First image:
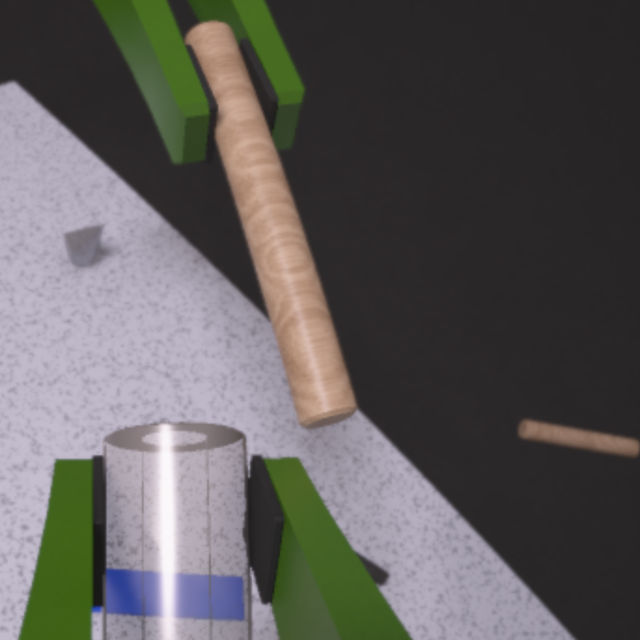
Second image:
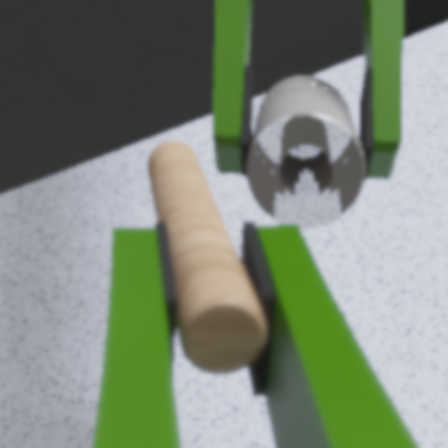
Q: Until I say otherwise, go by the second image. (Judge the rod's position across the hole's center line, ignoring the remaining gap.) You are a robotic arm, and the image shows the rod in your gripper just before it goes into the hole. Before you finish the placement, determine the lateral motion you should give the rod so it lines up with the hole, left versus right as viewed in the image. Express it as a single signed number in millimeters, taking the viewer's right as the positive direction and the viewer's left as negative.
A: +26.1 mm

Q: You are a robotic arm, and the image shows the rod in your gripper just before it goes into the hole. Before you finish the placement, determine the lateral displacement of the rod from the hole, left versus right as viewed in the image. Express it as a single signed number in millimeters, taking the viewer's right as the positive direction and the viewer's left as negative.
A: -26.1 mm

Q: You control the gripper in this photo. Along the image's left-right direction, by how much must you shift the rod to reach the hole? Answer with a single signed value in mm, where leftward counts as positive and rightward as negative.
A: -26.1 mm

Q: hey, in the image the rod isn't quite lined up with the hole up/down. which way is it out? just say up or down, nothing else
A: up

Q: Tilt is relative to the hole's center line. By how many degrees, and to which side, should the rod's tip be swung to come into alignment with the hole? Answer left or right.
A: 11 degrees, right

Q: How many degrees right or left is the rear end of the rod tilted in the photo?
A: 11° right.

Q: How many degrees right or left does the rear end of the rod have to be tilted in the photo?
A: 11° left.
